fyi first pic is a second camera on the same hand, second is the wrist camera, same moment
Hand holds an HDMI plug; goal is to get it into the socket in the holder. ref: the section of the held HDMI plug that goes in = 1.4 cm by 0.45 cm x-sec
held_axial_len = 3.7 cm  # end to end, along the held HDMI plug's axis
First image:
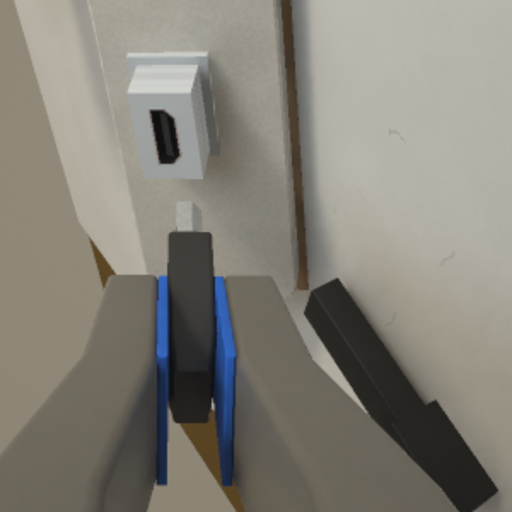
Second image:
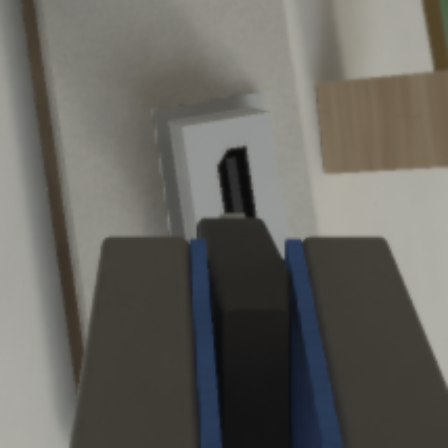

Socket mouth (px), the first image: [166, 137]
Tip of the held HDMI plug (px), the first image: [188, 229]
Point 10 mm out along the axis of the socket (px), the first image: [156, 168]
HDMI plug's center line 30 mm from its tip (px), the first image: [191, 361]
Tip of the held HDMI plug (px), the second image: [225, 273]
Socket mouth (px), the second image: [237, 197]
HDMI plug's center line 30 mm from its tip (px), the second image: [248, 359]
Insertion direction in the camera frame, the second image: [-0.18, 0.06, 0.98]
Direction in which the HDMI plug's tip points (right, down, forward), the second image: [0.00, 0.03, 1.00]
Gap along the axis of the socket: 30 mm
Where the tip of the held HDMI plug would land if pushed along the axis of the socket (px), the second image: [172, 227]
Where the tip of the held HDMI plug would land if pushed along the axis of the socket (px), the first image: [212, 128]

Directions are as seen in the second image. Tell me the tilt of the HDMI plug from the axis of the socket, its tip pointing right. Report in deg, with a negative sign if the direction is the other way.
+10

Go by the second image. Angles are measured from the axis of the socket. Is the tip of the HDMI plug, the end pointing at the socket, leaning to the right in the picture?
Yes

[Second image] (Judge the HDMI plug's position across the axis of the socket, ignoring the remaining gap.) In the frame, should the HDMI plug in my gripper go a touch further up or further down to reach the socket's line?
up

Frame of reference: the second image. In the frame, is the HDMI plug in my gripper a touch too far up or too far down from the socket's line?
down

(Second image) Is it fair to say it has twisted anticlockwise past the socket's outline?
No

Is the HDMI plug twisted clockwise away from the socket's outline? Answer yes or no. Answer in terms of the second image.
Yes

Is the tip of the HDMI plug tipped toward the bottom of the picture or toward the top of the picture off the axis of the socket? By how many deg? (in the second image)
Up, 2 degrees

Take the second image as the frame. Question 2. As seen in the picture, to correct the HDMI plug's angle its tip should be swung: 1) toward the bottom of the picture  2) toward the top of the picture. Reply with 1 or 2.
1

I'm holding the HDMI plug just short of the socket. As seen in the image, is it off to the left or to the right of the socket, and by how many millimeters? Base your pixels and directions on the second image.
To the left, 10 mm
